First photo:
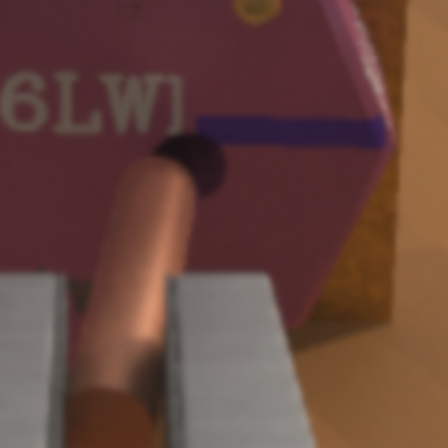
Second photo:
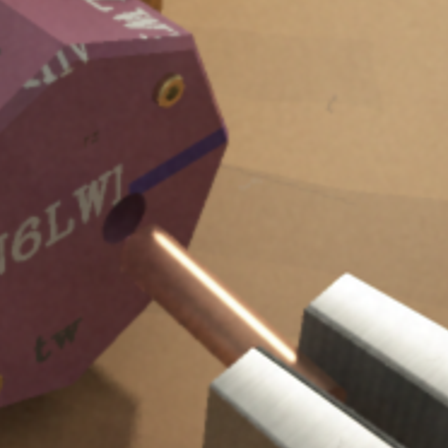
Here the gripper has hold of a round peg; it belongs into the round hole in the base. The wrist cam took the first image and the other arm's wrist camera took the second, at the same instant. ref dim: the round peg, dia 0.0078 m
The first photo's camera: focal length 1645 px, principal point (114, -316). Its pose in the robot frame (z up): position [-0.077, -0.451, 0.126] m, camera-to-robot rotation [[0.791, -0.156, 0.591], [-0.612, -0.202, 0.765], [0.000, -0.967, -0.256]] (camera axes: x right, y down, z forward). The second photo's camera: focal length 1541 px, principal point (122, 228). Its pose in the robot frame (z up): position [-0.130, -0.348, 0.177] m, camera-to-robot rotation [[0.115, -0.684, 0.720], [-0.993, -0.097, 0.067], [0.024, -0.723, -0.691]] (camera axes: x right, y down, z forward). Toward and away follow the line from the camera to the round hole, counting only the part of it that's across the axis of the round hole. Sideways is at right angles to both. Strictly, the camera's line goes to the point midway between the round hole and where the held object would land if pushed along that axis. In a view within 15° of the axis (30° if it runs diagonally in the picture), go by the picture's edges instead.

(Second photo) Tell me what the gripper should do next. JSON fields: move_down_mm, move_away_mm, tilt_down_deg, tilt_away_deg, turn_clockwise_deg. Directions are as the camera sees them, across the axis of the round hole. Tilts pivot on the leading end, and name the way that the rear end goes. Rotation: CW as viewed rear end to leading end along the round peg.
{"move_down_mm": -1.8, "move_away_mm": 2.8, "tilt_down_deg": -4, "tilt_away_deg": 4, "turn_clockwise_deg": 0}
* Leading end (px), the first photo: (157, 191)
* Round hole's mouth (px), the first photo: (188, 166)
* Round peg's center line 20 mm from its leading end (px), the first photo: (131, 312)
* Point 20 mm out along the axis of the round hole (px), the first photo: (187, 281)
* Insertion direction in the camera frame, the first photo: [0.05, -0.26, 0.97]
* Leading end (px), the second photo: (141, 249)
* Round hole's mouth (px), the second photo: (124, 218)
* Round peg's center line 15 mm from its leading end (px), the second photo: (214, 314)
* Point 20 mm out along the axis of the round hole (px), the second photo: (228, 297)
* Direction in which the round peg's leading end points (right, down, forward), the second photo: [-0.61, -0.55, 0.57]
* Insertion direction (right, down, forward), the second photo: [-0.68, -0.52, 0.52]
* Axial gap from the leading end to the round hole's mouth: 7 mm
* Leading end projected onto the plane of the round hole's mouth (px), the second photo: (107, 223)
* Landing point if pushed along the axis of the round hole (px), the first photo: (158, 156)
